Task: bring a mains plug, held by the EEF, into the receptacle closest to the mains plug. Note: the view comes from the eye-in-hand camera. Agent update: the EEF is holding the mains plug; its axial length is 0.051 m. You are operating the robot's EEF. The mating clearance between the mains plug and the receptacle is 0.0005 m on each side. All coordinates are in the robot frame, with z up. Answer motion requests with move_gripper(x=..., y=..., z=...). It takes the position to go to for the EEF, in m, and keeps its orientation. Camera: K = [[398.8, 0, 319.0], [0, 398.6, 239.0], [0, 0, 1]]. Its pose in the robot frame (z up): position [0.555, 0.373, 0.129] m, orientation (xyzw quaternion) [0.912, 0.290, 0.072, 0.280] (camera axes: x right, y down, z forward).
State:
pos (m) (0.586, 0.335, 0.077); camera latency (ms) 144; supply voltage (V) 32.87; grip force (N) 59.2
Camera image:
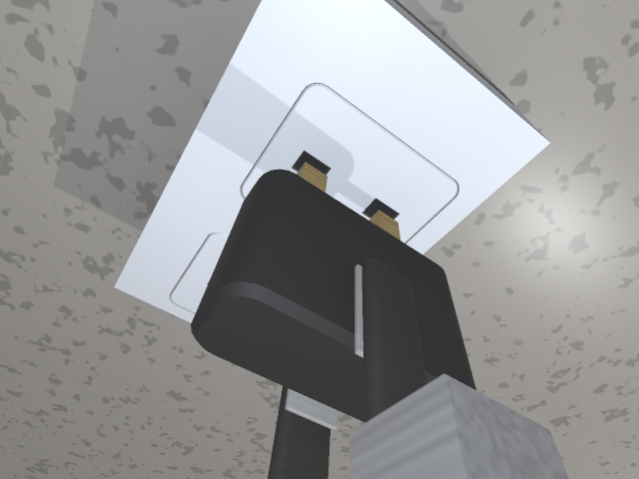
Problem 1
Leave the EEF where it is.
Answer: move_gripper(x=0.586, y=0.335, z=0.077)

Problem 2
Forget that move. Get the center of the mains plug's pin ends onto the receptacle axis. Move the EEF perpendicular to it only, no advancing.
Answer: move_gripper(x=0.586, y=0.335, z=0.077)
